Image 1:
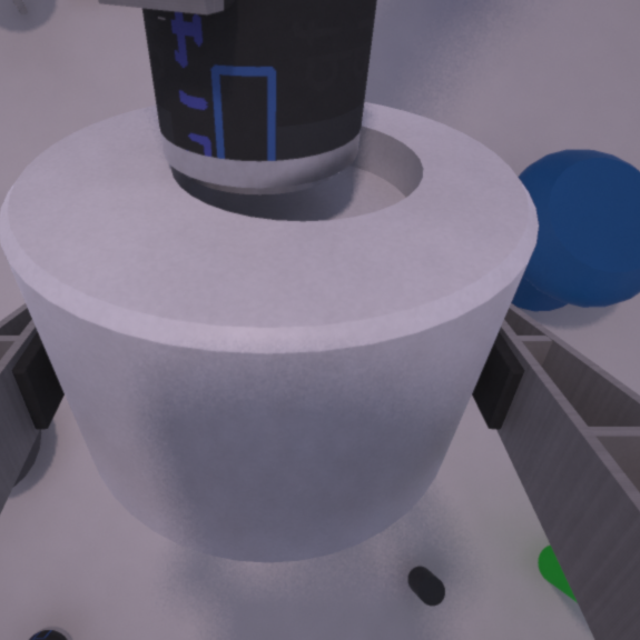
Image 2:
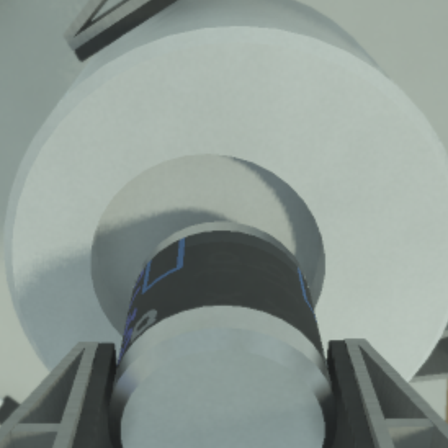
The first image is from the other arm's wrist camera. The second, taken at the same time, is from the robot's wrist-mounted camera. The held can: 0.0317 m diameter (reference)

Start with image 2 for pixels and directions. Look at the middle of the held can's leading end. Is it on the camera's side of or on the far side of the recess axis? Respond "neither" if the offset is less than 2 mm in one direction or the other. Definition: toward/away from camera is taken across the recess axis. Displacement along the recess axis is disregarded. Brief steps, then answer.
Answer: Image 2: leading end at [220, 301], recess at [208, 273]
Image 1: leading end at [260, 156], recess at [296, 159]
Let g be the gap along the axis, d the offset away from image 2's camera, and s the offset to the right in image 2
s ≈ 2.3 mm
In image 2 it looks 4.9 mm out along the axis: 0.43 g + 0.9 d - 0.02 s = 4.9
In image 1 it looks 0.3 mm out along the axis: 0.92 g + 0.17 d - 0.34 s = 0.3
Solving: g = 0.2 mm, d = 5.4 mm
So: far side
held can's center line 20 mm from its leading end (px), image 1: [259, 17]
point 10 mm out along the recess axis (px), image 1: [298, 95]
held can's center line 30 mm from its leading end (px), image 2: [222, 397]
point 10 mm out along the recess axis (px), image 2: [207, 300]
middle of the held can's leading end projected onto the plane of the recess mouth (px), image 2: [220, 301]
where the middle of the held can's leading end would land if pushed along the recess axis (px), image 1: [260, 157]
